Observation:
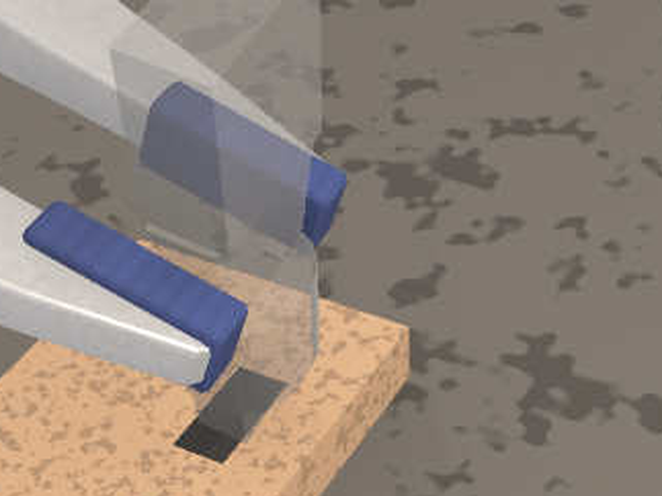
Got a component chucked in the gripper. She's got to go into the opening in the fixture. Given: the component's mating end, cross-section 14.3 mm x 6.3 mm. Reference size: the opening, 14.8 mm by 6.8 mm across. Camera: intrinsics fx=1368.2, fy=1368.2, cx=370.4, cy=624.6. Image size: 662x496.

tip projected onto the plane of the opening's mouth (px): (254, 403)
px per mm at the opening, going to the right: 8.6
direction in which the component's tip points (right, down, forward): [-0.02, 0.46, 0.89]

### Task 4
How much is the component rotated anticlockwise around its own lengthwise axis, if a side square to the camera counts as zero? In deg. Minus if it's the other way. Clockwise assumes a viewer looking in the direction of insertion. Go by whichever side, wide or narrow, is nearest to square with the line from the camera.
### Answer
-34

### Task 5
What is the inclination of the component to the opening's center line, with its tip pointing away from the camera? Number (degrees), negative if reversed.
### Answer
11
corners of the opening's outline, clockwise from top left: (239, 366), (288, 383), (222, 464), (172, 445)
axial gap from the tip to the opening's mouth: 2.1 mm
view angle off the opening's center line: 47°

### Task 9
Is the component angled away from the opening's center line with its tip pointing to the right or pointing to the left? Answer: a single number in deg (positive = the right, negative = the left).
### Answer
-1
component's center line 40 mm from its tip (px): (227, 117)

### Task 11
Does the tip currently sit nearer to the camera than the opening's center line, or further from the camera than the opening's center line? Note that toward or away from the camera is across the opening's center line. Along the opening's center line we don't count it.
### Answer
further

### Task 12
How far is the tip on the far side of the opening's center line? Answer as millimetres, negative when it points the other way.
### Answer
1.2
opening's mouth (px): (231, 413)
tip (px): (252, 389)

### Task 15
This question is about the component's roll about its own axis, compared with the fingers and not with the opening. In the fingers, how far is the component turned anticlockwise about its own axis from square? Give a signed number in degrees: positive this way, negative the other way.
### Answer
-5
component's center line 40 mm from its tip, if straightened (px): (209, 66)
